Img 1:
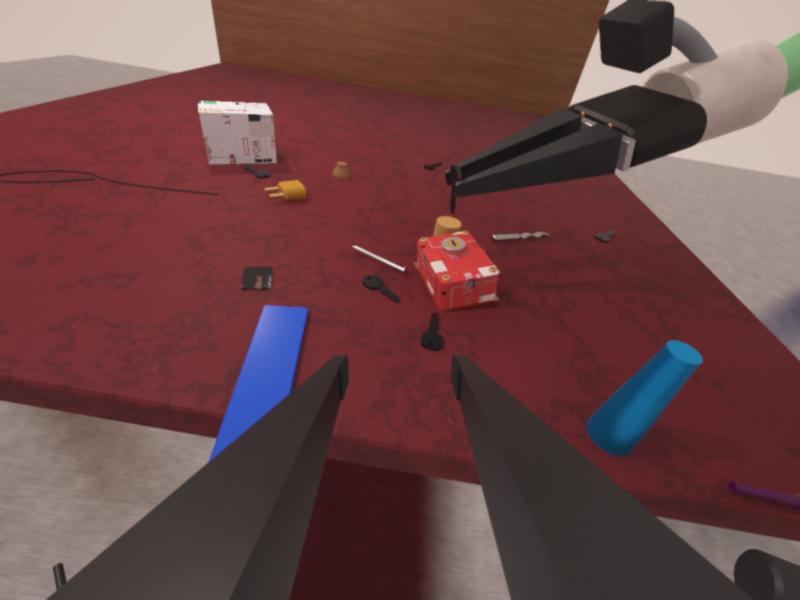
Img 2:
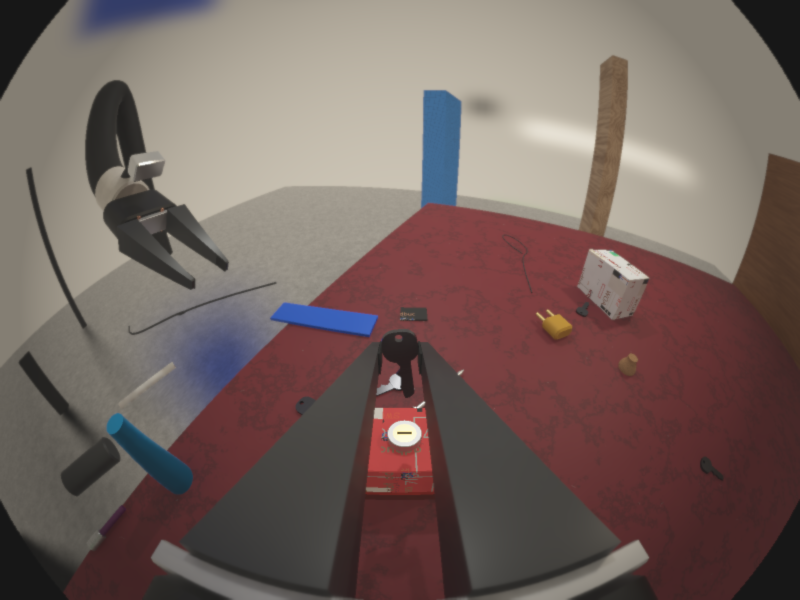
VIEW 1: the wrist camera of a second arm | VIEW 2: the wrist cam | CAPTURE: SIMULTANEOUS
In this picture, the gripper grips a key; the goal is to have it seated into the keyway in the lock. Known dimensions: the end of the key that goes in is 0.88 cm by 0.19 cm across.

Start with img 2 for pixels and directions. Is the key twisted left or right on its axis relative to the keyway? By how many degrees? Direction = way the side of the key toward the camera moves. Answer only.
0°

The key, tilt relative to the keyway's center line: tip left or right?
right

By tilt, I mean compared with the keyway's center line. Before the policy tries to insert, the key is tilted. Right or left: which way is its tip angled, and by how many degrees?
Right, 7 degrees

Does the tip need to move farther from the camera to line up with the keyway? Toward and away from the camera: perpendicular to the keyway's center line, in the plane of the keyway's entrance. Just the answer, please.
no

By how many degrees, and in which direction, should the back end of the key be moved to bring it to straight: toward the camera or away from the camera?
3°, toward the camera

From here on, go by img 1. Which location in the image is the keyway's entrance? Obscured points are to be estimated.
(453, 243)

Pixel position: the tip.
(452, 213)

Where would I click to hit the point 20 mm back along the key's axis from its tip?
(454, 193)

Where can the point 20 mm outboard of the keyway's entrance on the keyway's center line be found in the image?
(455, 224)

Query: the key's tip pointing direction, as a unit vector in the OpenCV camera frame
[0.04, 0.65, 0.75]

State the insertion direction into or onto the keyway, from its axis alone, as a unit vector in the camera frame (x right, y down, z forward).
[0.02, 0.75, 0.66]

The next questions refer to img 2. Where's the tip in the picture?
(407, 396)

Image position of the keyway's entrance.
(404, 433)

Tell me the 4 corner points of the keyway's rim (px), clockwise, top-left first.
(397, 431), (411, 431), (412, 434), (397, 434)

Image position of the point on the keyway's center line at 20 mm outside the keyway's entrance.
(404, 412)

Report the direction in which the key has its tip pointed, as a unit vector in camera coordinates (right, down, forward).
[0.12, 0.92, 0.38]

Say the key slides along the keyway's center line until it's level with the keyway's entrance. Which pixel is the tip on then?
(406, 429)

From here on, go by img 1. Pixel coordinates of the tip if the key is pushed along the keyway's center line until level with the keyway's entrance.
(450, 243)
